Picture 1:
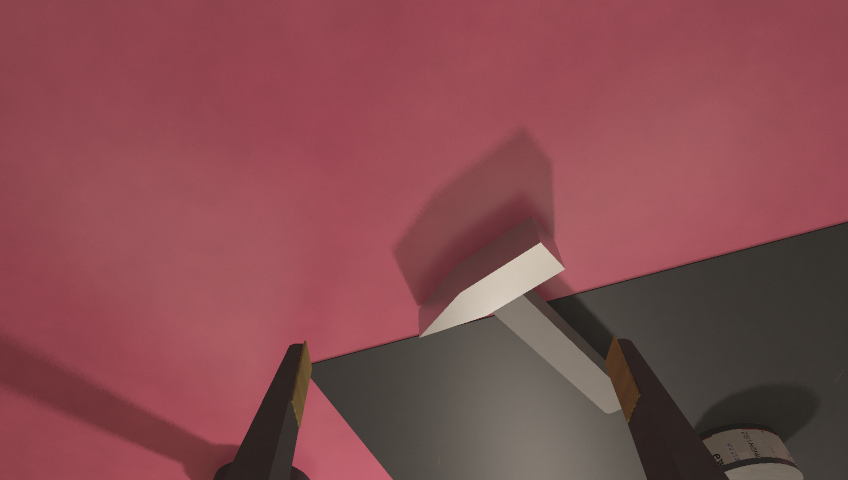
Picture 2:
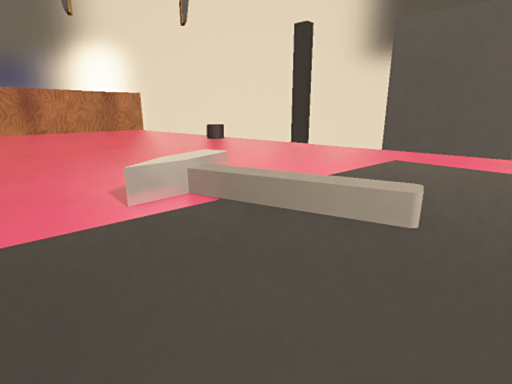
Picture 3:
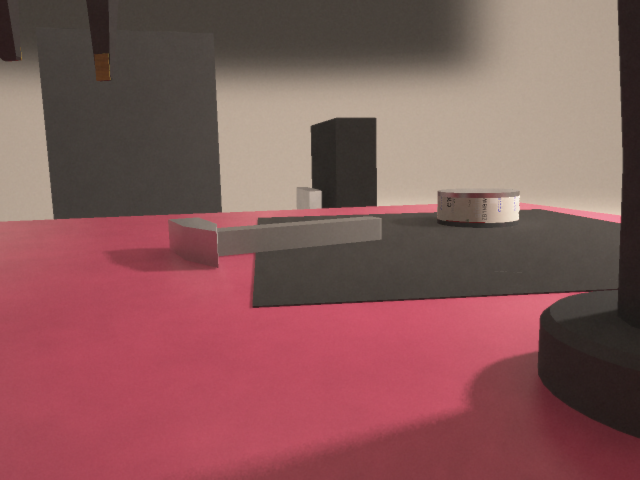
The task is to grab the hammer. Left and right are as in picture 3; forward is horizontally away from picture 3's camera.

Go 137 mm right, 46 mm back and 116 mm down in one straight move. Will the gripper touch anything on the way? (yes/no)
no
